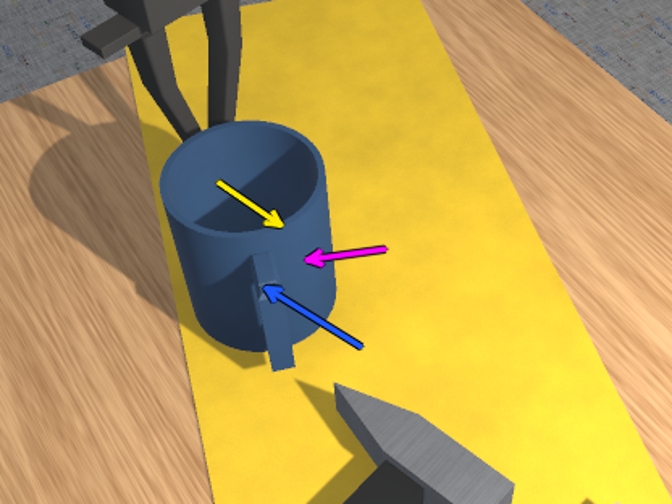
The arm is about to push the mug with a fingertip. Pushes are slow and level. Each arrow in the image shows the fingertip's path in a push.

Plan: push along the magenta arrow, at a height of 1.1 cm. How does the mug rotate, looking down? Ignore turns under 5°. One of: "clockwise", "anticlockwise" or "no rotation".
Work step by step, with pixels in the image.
The push goes from (384, 249) to (307, 259).
In the image, it goes mostly left.
The center of mass is at (258, 255). Projected to the push's height, it's at (264, 288).
The push's line passes above the center of mass.
Pushing left, above the center of mass, turns it counterclockwise.
Answer: anticlockwise
